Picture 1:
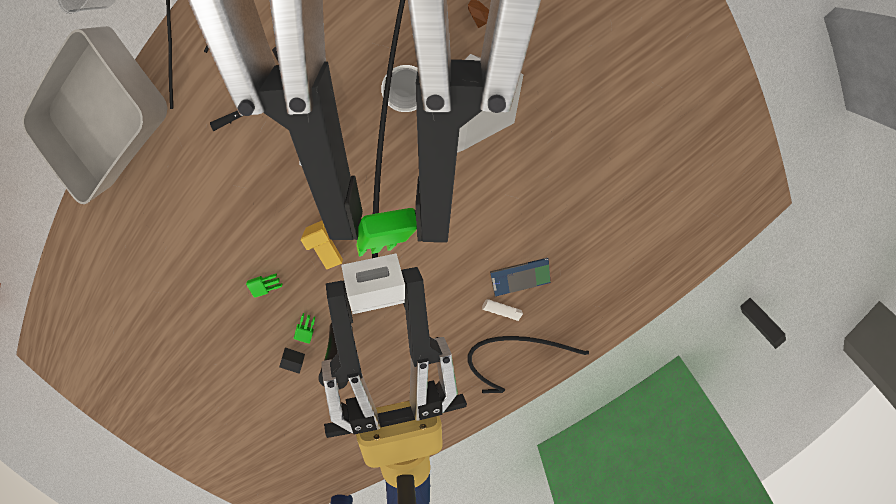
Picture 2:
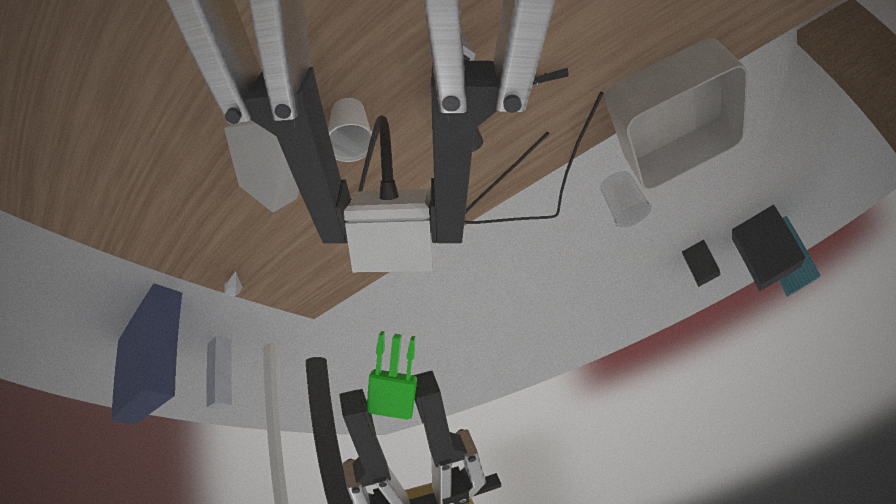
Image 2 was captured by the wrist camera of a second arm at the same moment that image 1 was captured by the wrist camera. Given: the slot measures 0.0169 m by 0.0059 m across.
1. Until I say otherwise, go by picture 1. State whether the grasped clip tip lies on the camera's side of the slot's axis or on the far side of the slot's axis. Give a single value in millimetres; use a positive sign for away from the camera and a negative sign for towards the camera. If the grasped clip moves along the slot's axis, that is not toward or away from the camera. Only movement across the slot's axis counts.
-4
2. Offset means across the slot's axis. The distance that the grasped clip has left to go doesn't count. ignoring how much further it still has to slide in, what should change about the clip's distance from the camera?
make it farther
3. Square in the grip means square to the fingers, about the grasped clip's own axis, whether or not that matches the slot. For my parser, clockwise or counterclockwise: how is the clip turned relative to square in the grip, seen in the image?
counterclockwise
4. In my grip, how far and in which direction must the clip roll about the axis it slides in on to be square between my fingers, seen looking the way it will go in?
17° clockwise
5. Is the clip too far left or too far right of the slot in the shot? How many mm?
Right, 2 mm
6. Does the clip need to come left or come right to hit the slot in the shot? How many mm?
Left, 2 mm
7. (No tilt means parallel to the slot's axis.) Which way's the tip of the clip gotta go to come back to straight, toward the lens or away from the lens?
Toward
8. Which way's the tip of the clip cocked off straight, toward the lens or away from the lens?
Away
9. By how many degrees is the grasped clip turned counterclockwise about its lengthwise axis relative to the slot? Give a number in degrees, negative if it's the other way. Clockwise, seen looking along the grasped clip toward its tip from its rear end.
+3
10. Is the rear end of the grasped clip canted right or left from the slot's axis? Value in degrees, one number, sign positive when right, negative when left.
+11
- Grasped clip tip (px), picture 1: (373, 247)
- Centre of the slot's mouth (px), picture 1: (372, 274)
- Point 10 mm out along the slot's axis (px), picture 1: (371, 265)
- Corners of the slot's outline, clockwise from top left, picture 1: (355, 272), (387, 266), (390, 276), (357, 283)
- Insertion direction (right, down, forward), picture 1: [-0.10, 0.49, 0.86]
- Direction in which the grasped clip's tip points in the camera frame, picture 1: [-0.33, 0.23, 0.92]
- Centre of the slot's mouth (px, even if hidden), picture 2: (395, 259)
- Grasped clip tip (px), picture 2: (397, 335)
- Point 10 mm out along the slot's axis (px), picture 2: (397, 282)
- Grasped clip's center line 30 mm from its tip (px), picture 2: (391, 398)
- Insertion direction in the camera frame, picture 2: [-0.03, -0.89, -0.45]
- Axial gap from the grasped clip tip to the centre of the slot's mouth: 33 mm
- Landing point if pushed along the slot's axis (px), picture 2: (388, 265)
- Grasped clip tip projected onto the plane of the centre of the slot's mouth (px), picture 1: (377, 280)
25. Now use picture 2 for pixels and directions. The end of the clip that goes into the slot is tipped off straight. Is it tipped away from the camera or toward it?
away
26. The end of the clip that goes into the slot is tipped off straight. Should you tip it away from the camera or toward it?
toward
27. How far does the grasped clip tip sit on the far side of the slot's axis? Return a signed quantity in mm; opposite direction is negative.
-4
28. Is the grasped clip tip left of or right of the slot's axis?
Left
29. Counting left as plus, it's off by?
3 mm
